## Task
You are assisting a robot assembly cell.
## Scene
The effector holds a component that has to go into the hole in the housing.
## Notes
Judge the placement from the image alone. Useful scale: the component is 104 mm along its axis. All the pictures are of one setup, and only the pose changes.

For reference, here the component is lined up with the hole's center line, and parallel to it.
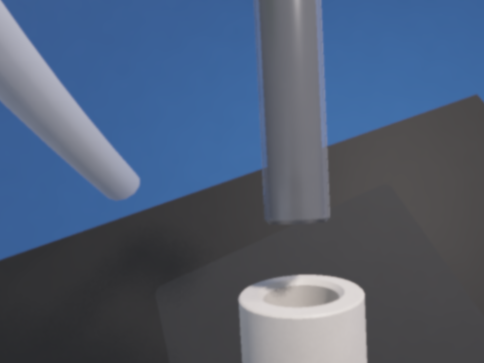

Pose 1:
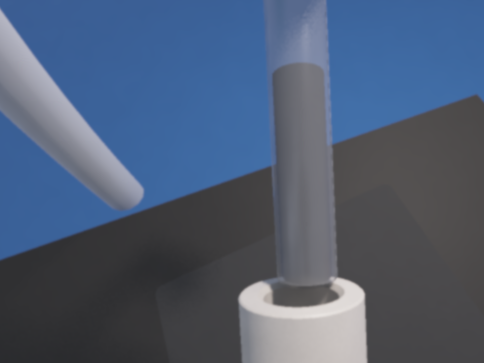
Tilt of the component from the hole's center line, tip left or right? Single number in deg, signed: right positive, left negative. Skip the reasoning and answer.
0

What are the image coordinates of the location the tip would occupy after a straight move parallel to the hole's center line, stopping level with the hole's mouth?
(307, 284)

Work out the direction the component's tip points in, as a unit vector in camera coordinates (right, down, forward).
[0.05, 1.00, 0.04]

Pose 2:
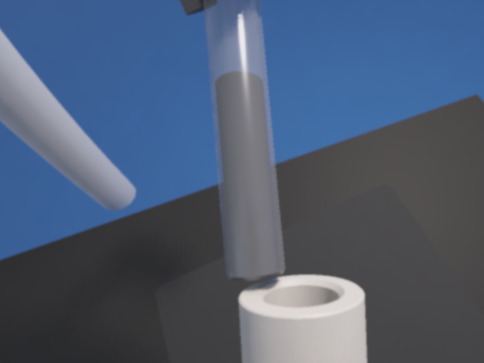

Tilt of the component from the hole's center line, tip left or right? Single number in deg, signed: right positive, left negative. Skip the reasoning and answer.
2

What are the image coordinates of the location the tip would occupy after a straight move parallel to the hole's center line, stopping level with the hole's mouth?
(256, 285)

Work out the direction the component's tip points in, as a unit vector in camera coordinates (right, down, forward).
[0.10, 0.99, -0.06]

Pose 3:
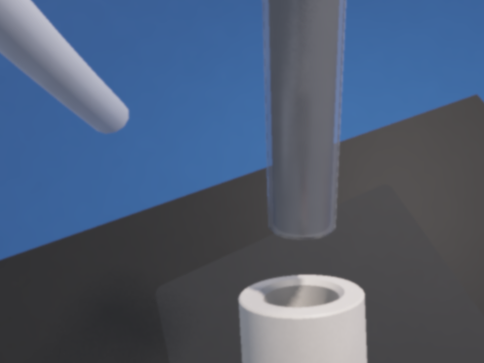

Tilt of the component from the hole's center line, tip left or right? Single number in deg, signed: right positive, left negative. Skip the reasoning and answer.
-3

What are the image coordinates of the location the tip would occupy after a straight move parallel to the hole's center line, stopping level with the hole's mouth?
(304, 293)

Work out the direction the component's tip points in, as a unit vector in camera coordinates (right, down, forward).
[0.01, 0.96, 0.29]

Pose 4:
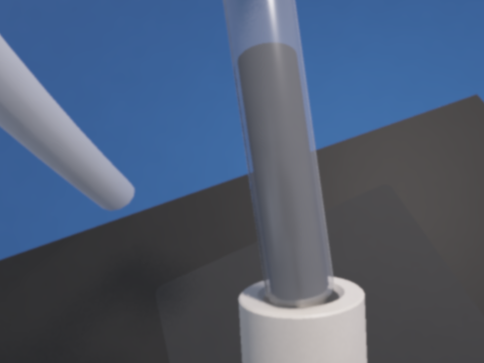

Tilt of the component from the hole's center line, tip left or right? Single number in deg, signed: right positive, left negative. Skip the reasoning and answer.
5

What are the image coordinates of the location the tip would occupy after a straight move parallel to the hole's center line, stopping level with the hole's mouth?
(300, 297)

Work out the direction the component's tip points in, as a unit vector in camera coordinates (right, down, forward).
[0.14, 0.99, 0.03]

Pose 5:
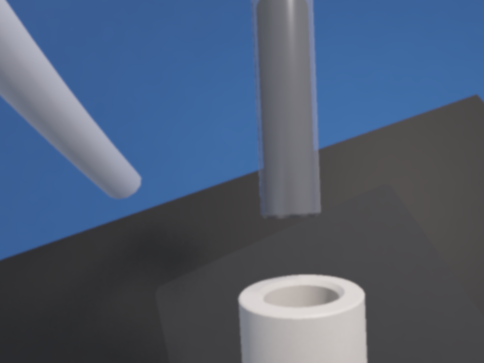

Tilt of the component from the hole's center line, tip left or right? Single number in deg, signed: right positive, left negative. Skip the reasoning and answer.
0

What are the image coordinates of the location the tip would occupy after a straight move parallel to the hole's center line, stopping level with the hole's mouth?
(294, 284)

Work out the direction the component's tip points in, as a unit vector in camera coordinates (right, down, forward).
[0.04, 1.00, 0.04]

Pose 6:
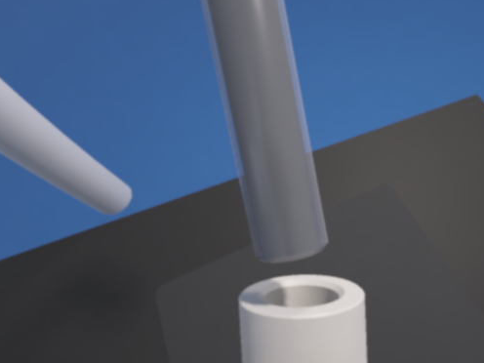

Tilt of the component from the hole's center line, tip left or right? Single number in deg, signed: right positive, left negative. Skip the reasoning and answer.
8

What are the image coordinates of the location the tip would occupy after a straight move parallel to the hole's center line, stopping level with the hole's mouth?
(294, 303)

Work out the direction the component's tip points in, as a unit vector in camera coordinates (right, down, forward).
[0.19, 0.98, 0.11]

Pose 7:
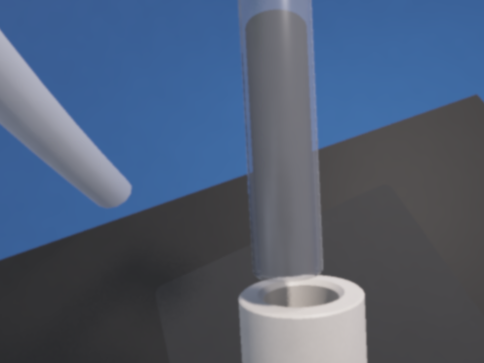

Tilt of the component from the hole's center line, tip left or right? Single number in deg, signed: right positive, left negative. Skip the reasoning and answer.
0

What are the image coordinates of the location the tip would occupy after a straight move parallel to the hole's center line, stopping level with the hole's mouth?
(289, 299)

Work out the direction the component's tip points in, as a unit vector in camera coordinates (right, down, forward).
[0.05, 1.00, 0.04]
